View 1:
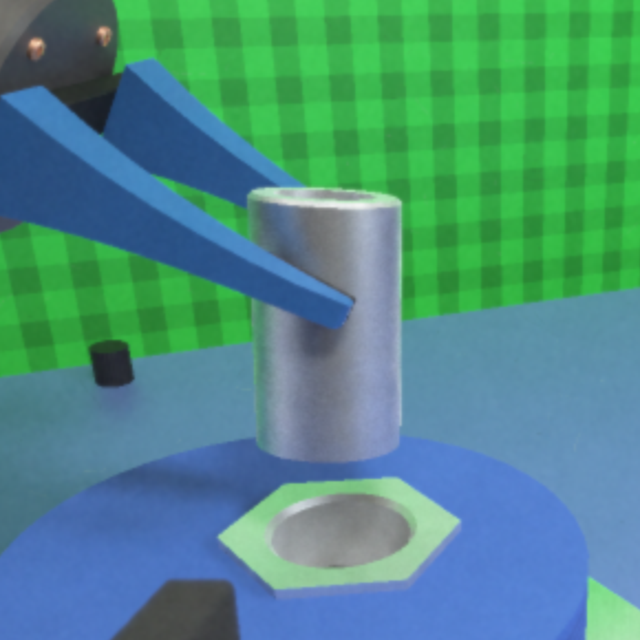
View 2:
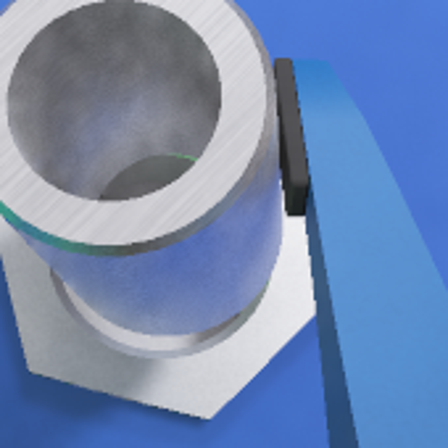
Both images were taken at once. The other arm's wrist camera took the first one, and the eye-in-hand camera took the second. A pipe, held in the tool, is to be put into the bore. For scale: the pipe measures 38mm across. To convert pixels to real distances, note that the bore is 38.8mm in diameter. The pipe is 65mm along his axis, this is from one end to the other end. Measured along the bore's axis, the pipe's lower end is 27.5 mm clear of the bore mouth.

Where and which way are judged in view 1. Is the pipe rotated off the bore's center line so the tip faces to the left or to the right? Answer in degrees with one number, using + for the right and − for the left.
-4

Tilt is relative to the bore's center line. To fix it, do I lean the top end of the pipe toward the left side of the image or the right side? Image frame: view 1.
Left side

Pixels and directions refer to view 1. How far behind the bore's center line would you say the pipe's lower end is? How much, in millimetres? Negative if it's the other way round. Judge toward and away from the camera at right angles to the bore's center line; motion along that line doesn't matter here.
+0.6

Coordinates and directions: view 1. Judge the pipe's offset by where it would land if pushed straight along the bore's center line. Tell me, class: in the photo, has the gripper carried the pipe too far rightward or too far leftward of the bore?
It has carried it too far leftward.

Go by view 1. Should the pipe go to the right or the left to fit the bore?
It should go to the right.

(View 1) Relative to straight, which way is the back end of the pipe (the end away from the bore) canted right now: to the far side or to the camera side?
Far side
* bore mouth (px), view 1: [341, 528]
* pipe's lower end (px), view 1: [329, 440]
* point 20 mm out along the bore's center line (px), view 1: [335, 465]
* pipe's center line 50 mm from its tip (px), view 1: [326, 254]
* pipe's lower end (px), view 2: [168, 225]
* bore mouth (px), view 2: [161, 249]
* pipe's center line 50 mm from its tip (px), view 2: [129, 135]
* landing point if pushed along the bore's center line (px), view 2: [159, 256]
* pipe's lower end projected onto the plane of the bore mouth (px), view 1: [336, 527]

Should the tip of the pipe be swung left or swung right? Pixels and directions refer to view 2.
It should be swung left.

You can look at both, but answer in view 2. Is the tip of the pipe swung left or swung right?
It's swung right.
